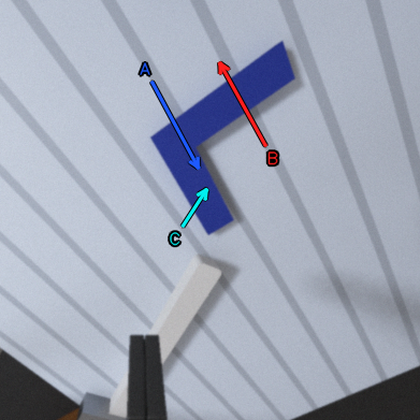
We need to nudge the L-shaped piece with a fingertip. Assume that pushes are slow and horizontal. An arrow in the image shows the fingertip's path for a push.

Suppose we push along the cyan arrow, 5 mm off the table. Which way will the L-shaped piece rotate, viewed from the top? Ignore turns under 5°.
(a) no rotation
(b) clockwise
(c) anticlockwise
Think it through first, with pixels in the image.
The push goes from [182, 225] to [206, 189].
In the image, it goes mostly up.
The center of mass is at [210, 146].
The push's line passes right of the center of mass.
Pushing up, right of the center of mass, turns it counterclockwise.
Answer: c
